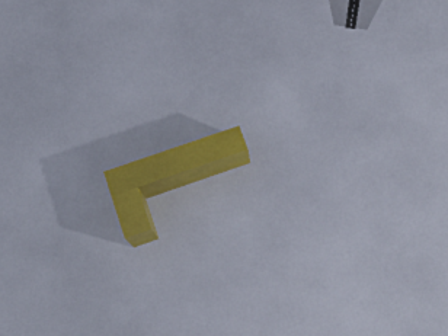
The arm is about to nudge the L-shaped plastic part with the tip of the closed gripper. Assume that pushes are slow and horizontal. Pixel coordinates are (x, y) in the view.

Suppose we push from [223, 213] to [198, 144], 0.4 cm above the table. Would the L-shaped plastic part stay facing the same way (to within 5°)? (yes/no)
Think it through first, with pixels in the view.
In the view, it goes mostly up.
The center of mass is at [168, 179]. Projected to the push's height, it's at [170, 183].
The push's line passes right of the center of mass.
Pushing up, right of the center of mass, turns it counterclockwise.
Answer: no
